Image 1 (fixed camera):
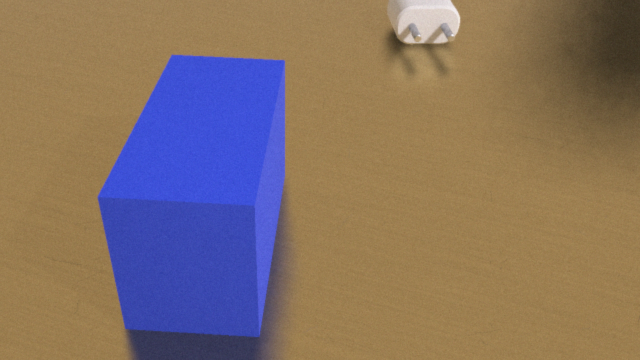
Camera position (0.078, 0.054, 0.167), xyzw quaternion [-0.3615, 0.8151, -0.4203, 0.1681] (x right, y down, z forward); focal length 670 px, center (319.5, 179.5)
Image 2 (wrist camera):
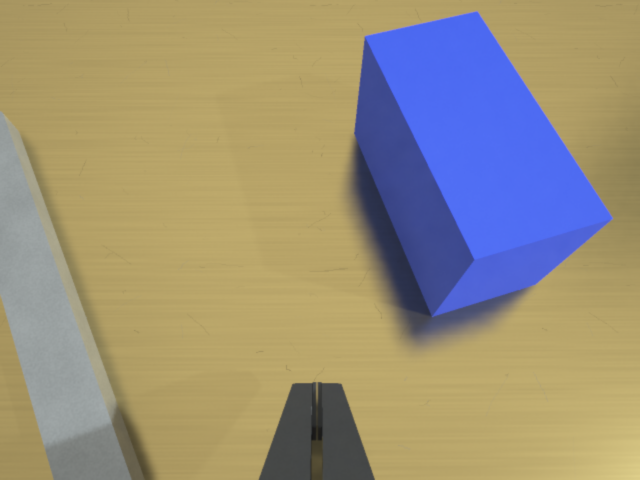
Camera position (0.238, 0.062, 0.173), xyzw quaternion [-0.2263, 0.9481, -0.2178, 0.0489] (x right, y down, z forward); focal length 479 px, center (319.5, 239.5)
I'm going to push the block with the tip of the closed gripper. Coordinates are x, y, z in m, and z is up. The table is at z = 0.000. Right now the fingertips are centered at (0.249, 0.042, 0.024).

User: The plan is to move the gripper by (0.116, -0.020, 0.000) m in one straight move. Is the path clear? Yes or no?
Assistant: Yes

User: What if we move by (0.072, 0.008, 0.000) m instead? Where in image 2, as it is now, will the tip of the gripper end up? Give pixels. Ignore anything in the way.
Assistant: (109, 306)
